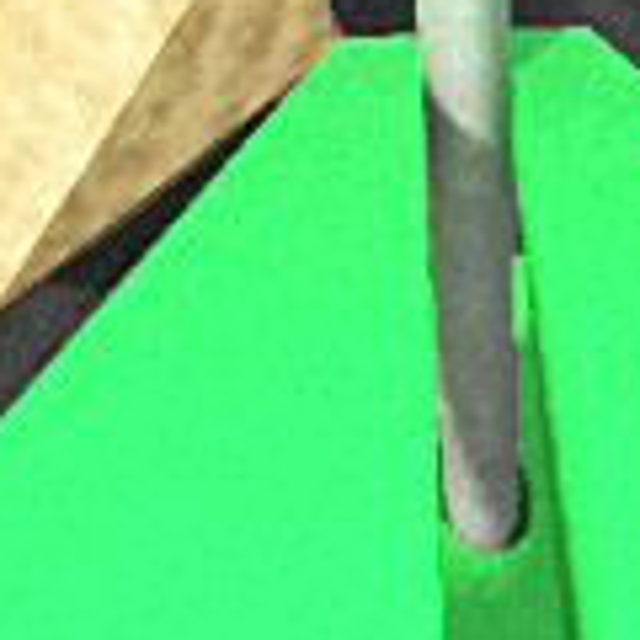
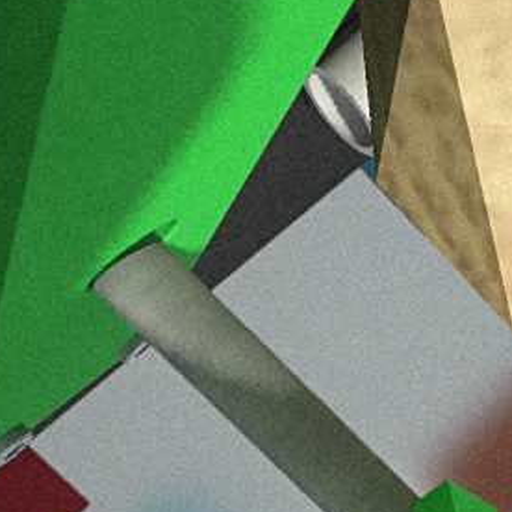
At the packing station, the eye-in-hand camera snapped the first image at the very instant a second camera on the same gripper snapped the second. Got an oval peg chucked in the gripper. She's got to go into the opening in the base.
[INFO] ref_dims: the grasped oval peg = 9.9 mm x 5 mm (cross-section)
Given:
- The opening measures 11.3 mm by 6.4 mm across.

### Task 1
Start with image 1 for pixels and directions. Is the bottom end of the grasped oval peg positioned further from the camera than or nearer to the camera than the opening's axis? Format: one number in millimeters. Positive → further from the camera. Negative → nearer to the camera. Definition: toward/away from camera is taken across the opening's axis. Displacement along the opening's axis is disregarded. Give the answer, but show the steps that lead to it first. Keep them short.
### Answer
Image 1: tip at (481, 491), opening at (474, 476)
Image 2: tip at (126, 263), opening at (135, 254)
Let g be the gap along the axis, d the offset away from image 1's camera, and s the offset to the right in image 1
s ≈ 0.4 mm
In image 1 it looks -1.0 mm out along the axis: 0.53 g + 0.85 d = -1.0
In image 2 it looks 0.0 mm out along the axis: 0.97 g + 0.18 d + 0.14 s = 0.0
Solving: g = 0.2 mm, d = -1.3 mm
Final answer: -1.3
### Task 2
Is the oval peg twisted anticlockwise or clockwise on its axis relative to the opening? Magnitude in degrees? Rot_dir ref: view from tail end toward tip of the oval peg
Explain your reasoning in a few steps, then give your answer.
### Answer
Across its tip, its midline runs from (444, 493) to (518, 490)
Matched to the opening, that would run from (447, 504) to (514, 478)
So it's rolled about 21° clockwise
Final answer: 21 degrees clockwise
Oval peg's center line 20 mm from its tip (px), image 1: (474, 311)
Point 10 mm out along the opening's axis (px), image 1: (471, 391)
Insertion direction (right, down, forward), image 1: [0.05, 0.74, 0.67]
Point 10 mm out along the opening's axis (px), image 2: (213, 331)
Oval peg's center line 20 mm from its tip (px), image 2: (282, 415)
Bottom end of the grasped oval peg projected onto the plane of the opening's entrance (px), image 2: (125, 261)
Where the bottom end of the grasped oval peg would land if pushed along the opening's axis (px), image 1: (481, 493)
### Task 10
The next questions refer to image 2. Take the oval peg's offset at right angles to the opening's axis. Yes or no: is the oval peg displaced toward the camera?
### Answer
Yes
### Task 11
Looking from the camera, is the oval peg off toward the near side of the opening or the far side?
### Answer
Near side
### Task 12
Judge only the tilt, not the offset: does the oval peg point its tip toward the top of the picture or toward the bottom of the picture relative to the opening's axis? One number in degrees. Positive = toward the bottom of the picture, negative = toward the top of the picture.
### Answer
0
